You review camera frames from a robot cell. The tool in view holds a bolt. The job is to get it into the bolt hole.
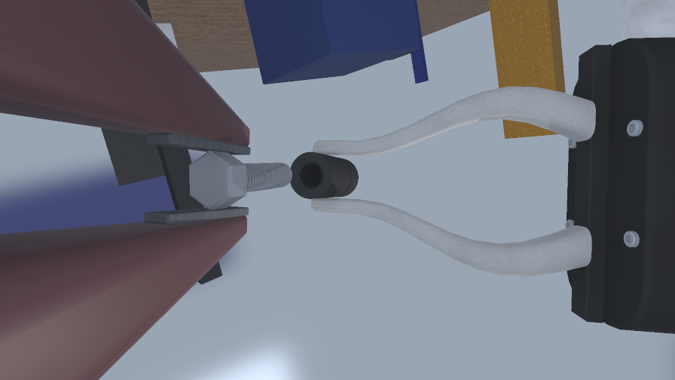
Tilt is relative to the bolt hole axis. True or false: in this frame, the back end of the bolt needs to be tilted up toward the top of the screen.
True
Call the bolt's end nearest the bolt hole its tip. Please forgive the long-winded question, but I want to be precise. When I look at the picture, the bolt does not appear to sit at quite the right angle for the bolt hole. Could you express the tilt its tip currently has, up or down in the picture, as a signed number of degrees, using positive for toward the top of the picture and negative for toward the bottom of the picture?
+4°
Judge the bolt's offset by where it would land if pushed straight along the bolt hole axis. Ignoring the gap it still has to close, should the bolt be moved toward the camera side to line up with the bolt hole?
Yes
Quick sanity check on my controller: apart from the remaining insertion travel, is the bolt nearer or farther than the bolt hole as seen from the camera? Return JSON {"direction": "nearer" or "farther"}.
{"direction": "farther"}
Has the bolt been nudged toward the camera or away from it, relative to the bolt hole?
Away from it
